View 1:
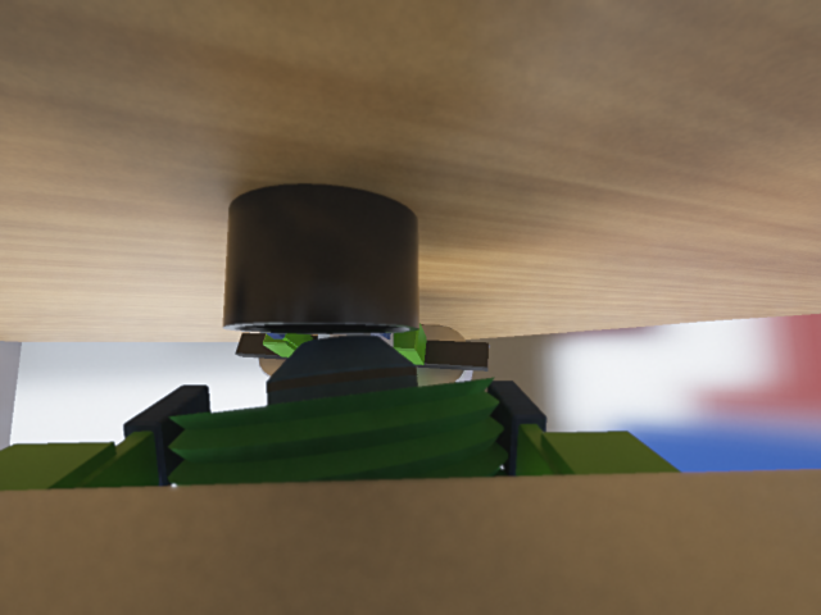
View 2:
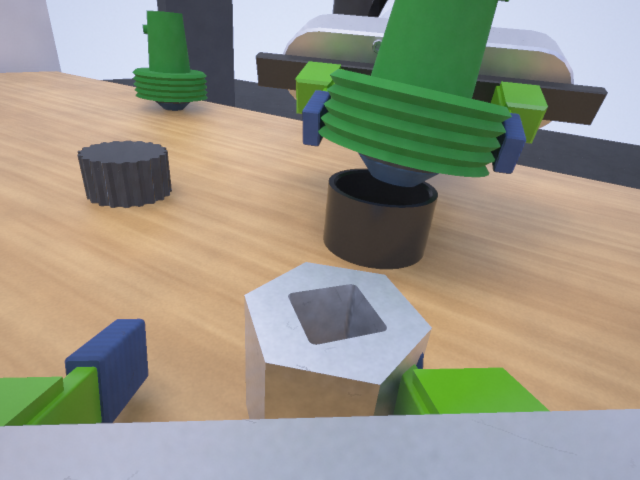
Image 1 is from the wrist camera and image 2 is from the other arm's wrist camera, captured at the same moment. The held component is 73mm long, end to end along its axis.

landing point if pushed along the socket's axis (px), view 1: (341, 329)
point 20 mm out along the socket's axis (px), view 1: (324, 430)
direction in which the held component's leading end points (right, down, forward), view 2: [-0.20, 0.89, 0.40]
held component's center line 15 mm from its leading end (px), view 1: (347, 418)
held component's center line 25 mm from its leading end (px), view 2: (414, 105)
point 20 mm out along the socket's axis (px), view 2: (392, 127)
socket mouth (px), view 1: (326, 329)
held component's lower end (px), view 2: (393, 179)
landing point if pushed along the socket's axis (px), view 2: (392, 185)
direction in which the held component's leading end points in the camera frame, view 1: [-0.12, -0.97, 0.21]
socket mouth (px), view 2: (382, 185)
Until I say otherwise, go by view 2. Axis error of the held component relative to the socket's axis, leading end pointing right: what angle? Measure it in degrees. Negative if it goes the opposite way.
-6
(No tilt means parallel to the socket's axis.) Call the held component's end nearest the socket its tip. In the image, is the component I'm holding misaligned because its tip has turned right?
No
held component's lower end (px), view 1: (341, 341)
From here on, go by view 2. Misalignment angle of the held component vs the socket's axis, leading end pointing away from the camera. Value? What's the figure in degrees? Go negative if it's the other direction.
-5
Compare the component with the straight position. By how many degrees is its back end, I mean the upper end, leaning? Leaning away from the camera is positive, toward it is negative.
+5°
